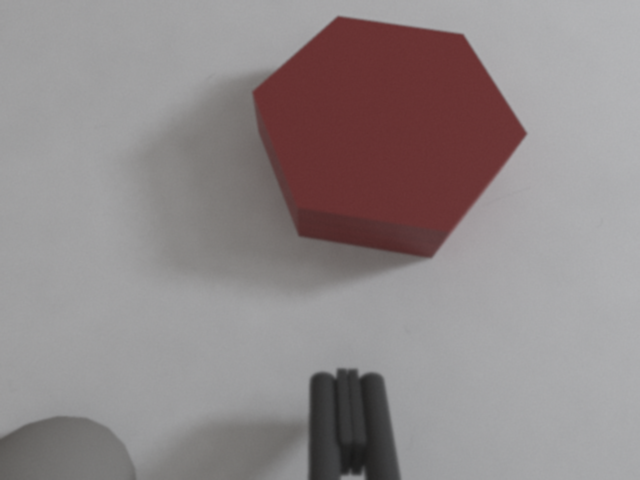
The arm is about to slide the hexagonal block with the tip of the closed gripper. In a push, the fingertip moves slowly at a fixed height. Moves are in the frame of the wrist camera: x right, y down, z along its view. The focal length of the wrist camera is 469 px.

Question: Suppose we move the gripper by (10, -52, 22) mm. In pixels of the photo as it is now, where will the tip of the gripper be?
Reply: (375, 180)

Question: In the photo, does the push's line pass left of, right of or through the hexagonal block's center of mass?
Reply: Through it

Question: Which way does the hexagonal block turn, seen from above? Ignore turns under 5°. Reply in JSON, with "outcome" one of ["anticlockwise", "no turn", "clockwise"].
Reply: {"outcome": "no turn"}

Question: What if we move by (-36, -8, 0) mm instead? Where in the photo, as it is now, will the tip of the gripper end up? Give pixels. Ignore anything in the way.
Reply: (195, 351)
